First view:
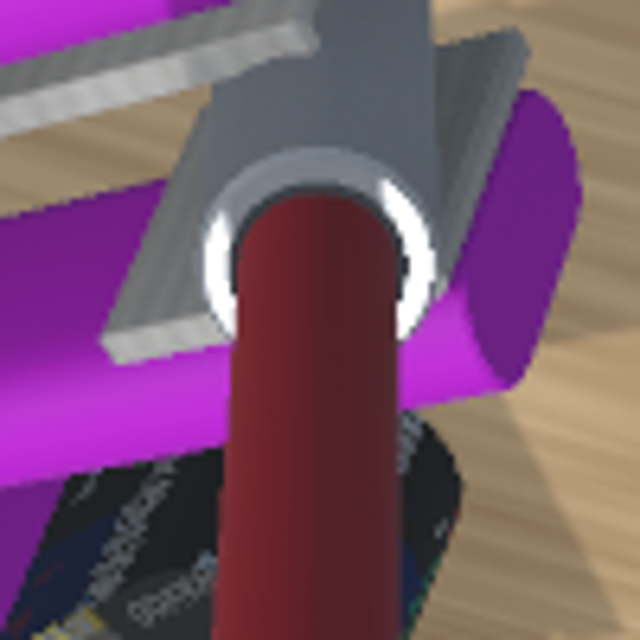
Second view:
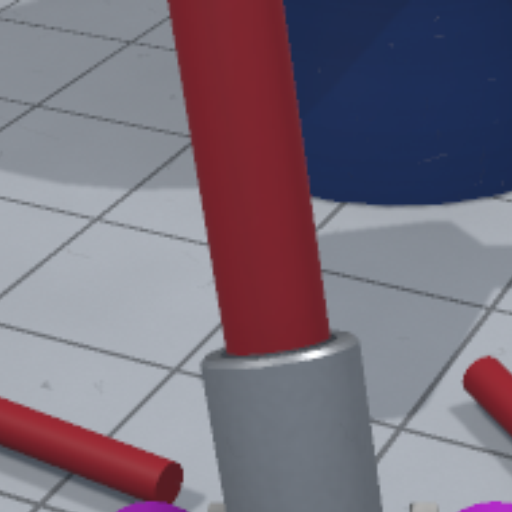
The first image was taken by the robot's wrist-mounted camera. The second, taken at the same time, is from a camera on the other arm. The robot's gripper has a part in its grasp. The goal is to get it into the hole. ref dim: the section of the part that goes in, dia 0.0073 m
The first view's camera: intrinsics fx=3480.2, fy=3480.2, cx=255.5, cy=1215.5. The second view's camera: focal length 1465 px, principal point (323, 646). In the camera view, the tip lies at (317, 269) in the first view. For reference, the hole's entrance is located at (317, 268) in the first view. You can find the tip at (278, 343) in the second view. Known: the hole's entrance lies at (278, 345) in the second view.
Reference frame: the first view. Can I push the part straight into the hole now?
Yes. It's lined up and straight, so slide it straight in.
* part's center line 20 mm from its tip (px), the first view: (311, 483)
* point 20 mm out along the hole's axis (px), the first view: (311, 481)
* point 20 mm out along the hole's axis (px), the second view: (231, 37)
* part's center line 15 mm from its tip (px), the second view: (243, 116)
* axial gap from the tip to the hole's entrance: 0.1 mm
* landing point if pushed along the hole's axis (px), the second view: (278, 345)
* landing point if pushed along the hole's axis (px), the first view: (317, 268)
